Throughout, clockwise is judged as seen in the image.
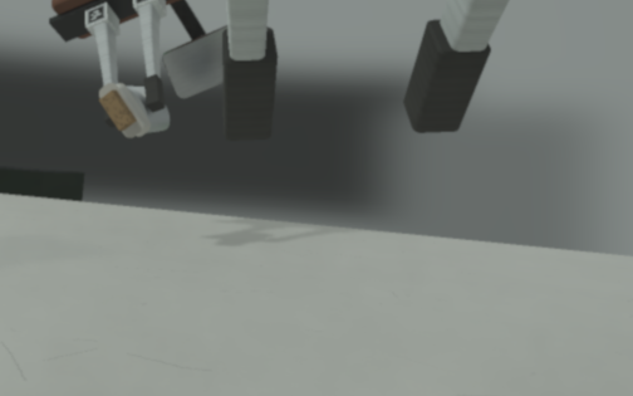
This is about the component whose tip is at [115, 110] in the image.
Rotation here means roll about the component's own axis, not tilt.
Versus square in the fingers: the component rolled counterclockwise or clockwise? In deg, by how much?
counterclockwise, 16°

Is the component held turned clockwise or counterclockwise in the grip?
counterclockwise
